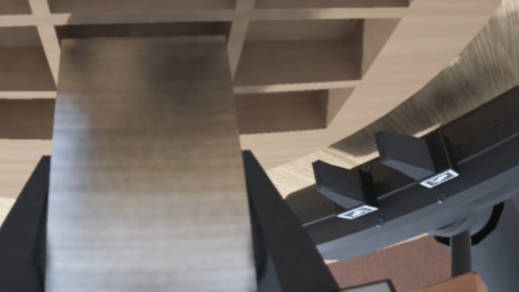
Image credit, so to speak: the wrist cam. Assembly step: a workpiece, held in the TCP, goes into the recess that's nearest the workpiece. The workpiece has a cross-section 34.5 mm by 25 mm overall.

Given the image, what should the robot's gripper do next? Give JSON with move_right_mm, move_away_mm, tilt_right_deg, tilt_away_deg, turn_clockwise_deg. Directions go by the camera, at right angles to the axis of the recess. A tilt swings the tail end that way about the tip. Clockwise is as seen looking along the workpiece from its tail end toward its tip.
{"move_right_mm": 0.0, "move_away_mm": 0.0, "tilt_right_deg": 0, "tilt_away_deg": 0, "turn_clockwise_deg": 0}
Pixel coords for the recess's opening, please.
(143, 59)
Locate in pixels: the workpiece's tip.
(144, 66)
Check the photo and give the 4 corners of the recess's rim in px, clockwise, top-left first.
(53, 24), (232, 20), (217, 87), (72, 91)
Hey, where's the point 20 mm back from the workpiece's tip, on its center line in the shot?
(146, 146)
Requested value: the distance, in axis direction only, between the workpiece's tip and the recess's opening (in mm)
2
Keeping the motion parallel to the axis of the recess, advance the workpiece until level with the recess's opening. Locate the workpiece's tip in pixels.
(143, 59)
